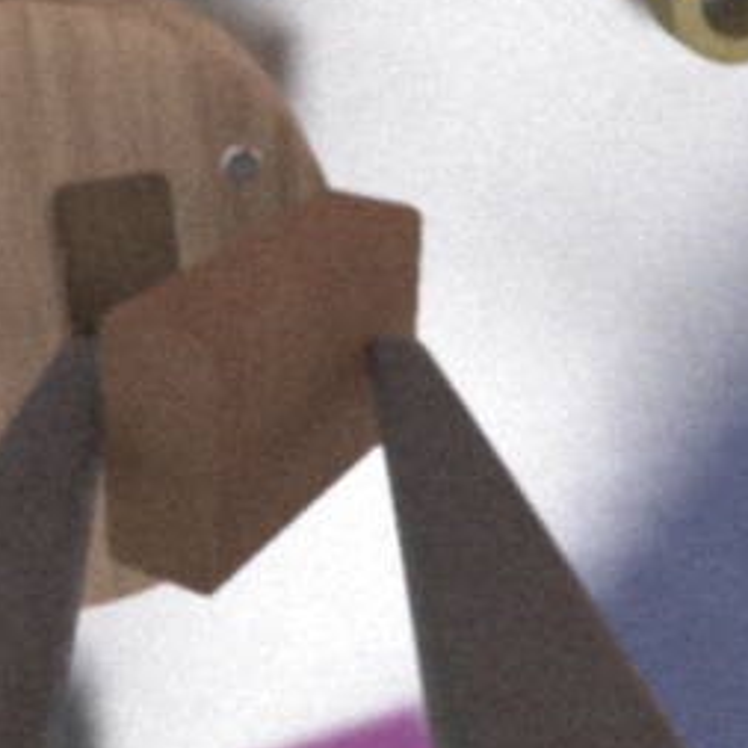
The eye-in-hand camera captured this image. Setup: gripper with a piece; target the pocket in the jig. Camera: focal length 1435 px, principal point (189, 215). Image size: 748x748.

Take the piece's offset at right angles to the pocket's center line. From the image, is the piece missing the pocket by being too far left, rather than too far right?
No
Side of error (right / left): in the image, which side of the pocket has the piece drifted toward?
Right
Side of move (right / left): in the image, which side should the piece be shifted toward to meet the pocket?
Left
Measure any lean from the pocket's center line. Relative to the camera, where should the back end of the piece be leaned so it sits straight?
Away from the camera
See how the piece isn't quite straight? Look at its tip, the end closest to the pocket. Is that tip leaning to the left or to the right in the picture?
Right
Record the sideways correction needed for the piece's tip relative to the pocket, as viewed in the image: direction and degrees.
Left, 37.5°
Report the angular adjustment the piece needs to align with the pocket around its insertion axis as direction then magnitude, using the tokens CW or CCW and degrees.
CCW 3.9
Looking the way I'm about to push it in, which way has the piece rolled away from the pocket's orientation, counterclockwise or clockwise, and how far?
Clockwise, 3.9°.
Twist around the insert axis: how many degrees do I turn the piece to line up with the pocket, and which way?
3.9°, counterclockwise
